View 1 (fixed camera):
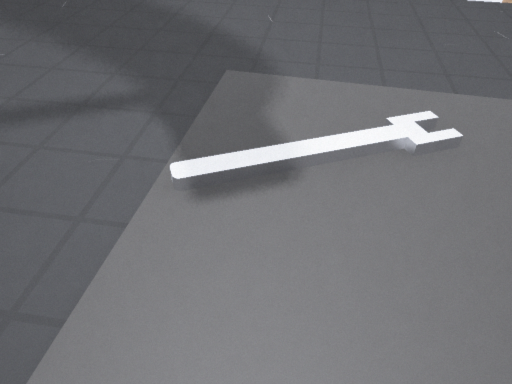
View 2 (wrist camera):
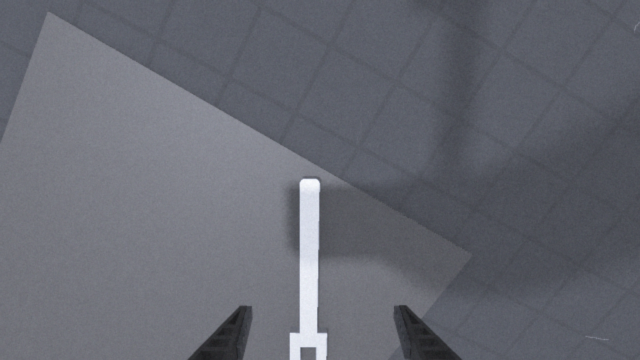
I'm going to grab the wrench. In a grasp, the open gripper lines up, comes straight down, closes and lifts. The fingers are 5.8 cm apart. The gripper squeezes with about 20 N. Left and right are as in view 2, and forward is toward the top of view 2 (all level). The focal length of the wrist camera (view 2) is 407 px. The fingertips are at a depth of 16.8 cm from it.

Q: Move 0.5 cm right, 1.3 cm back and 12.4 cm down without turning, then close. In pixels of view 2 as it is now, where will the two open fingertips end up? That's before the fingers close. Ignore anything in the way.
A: [287, 216] and [369, 216]

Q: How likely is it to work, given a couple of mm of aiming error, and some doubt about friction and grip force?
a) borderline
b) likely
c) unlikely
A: a
